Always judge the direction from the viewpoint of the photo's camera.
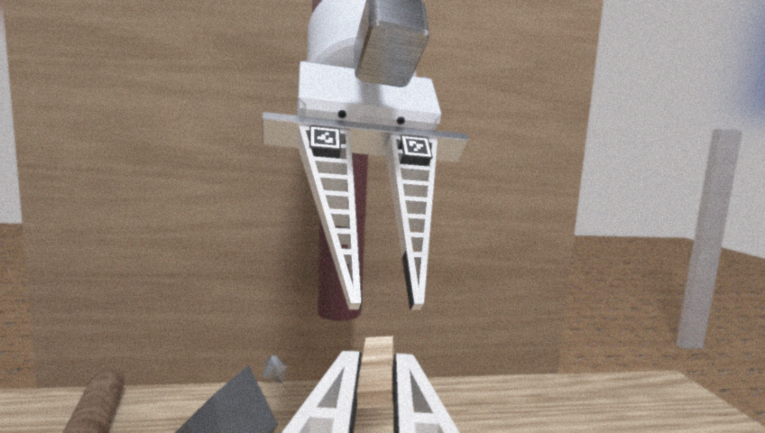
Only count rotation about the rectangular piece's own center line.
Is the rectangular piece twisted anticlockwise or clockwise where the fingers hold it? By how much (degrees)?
anticlockwise, 7.1 deg
